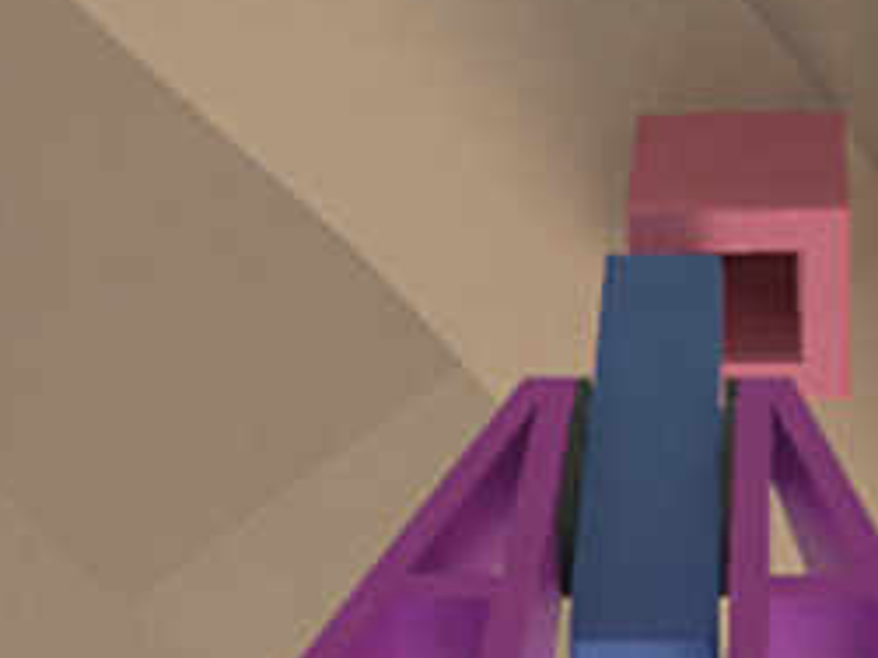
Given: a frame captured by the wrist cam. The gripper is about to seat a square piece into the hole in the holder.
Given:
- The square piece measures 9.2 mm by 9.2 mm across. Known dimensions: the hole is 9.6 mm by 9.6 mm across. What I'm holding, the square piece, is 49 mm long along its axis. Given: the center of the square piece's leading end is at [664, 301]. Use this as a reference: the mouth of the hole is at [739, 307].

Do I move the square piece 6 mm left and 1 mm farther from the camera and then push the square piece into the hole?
Not yet. That move goes the wrong way. Tilt the square piece's tail end 3° closer to the camera, pivoting on its tip. Shift the square piece 6 mm right and 1 mm farther from the camera. Then slide it straight in.

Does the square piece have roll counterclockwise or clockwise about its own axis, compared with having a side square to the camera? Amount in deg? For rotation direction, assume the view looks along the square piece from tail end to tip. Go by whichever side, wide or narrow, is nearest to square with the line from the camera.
Counterclockwise, 4°
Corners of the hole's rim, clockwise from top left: [679, 254], [797, 253], [798, 358], [682, 359]
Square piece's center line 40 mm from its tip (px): [649, 605]
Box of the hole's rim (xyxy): [679, 253, 798, 359]
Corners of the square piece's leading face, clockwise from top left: [610, 256], [715, 255], [717, 345], [614, 346]
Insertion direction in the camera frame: [0.00, -0.48, 0.87]
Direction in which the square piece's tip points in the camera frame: [-0.02, -0.53, 0.85]
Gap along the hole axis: 1 mm
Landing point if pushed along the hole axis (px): [665, 293]
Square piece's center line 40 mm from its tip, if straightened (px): [637, 580]
